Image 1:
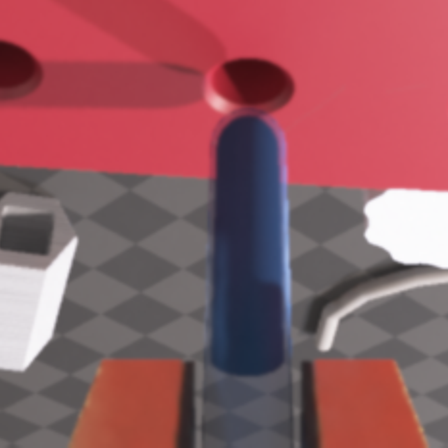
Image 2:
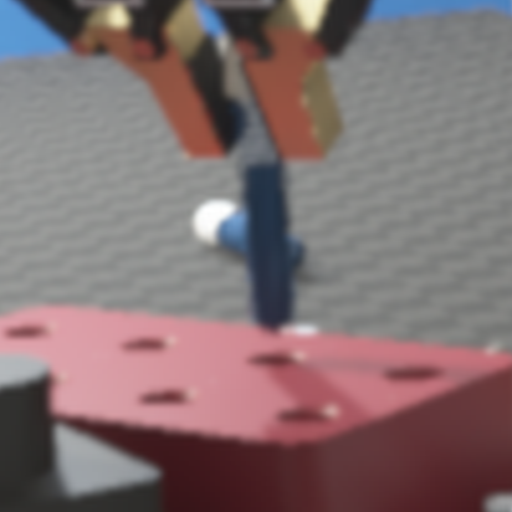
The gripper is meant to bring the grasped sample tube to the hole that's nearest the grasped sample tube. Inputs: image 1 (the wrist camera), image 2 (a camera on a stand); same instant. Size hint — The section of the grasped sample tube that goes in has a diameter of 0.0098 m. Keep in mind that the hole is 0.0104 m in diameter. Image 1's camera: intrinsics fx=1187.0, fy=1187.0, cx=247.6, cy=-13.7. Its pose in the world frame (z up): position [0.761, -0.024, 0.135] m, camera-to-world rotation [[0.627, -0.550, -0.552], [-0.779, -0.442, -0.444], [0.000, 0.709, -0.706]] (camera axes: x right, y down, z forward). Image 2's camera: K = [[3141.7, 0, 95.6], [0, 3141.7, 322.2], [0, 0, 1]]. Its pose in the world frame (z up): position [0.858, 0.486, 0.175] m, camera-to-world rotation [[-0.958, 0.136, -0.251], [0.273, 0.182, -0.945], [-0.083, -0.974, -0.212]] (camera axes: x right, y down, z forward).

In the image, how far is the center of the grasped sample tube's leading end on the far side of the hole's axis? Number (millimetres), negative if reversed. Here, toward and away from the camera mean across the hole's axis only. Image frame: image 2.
-0.3
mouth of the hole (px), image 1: [248, 88]
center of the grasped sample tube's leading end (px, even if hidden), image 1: [247, 116]
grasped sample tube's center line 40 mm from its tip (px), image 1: [247, 405]
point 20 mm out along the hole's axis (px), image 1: [248, 212]
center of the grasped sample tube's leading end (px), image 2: [275, 334]
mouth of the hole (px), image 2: [277, 358]
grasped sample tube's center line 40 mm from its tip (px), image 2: [261, 138]
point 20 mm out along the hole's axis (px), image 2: [270, 261]
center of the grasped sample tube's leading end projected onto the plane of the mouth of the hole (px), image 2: [277, 359]
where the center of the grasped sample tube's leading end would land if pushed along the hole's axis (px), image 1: [247, 87]
